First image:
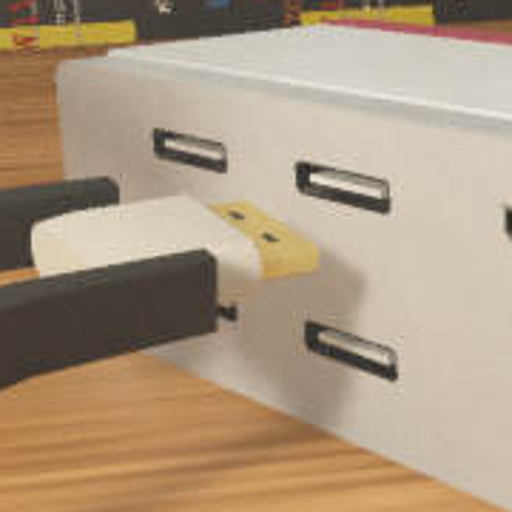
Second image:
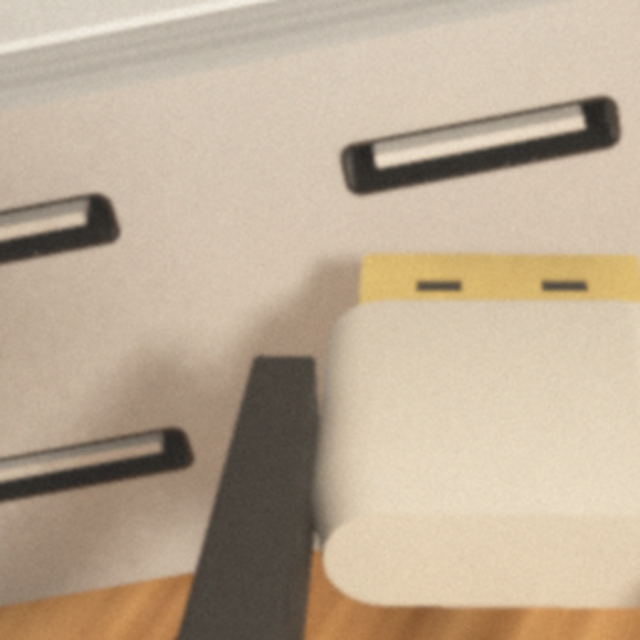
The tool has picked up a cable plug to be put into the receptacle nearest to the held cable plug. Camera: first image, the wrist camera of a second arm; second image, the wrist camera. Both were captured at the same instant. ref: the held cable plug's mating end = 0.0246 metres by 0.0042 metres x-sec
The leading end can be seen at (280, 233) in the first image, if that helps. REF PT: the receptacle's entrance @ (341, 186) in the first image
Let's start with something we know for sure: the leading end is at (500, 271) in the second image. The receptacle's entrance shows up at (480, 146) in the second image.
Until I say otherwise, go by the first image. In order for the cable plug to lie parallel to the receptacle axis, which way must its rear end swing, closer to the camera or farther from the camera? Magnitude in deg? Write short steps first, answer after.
If it were straight, the cable plug would be seen about 57° from end-on
It's seen about 62° from end-on
Its rear end leans 62 - 57 = 5° farther from the camera, so its leading end points closer to the camera
Final answer: 5° closer
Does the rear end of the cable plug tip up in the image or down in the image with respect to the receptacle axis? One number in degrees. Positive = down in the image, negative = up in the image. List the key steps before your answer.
Leading end at (280, 233)
30 mm back along its center line: (109, 264)
If it were straight, that would be at (117, 270)
The difference has a component of 7.2 px up in the image
At about 6.57 px/mm, that's 7.2 / 6.57 = 1.1 mm
Its rear end leans asin(1.1 / 30) = 2° that way, so its leading end points down in the image
Final answer: -2
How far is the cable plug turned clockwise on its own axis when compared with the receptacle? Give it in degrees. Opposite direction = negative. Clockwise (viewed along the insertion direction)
9
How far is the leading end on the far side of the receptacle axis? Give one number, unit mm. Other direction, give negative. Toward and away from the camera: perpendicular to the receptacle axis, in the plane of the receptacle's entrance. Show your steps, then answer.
The first image: leading end at (280, 233), receptacle at (341, 186)
The second image: leading end at (500, 271), receptacle at (480, 146)
Let g be the gap along the axis, d the offset away from the first image's camera, and s the offset downward in the first image
s ≈ 5.5 mm
In the first image it looks 11.2 mm out along the axis: 0.81 g + 0.58 d - 0.01 s = 11.2
In the second image it looks -0.6 mm across the axis (right is positive): -0.97 d + 0.25 s = -0.6
Solving: g = 12.4 mm, d = 2.0 mm
Final answer: 2.0
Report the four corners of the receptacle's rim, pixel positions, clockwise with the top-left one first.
(296, 162), (387, 183), (389, 212), (298, 190)
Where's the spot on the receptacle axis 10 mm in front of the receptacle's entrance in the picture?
(292, 196)
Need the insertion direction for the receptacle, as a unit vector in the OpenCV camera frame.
[0.75, -0.19, 0.64]
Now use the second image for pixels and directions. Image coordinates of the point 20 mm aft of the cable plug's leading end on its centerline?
(504, 412)
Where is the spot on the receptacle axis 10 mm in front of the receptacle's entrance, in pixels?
(492, 202)
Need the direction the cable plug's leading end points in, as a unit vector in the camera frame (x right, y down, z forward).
[0.04, -0.56, 0.83]
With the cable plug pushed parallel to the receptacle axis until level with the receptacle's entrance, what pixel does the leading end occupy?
(485, 199)
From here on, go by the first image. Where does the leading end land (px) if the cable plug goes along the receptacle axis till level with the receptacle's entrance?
(341, 220)
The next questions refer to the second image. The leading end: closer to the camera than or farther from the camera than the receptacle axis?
farther
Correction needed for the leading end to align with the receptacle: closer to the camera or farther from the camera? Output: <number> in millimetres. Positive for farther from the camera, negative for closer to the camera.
-5.9
